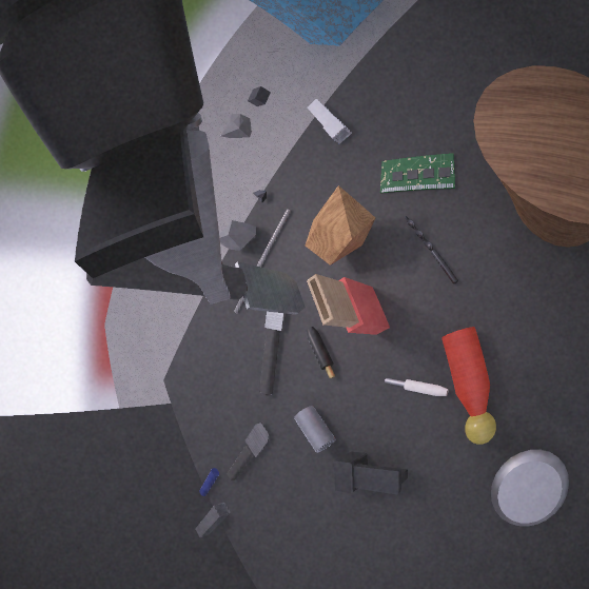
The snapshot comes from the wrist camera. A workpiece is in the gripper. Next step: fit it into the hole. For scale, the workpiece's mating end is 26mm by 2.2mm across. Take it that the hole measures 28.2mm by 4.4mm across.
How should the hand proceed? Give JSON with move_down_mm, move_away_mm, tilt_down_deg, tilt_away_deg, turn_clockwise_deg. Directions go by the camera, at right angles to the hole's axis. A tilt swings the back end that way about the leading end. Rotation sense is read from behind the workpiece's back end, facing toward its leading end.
{"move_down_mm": 0.0, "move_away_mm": 0.0, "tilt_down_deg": 0, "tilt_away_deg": 0, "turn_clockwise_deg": 0}

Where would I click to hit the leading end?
(300, 295)

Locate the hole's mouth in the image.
(319, 298)

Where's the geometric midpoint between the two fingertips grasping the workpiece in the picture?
(216, 283)

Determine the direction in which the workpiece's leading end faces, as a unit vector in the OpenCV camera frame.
[0.70, 0.00, 0.72]

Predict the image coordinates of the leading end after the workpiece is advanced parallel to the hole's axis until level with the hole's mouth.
(319, 298)

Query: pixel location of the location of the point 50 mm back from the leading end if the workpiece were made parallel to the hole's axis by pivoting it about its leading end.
(226, 282)

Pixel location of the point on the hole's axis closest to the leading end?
(300, 295)

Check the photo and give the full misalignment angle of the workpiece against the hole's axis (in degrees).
0°
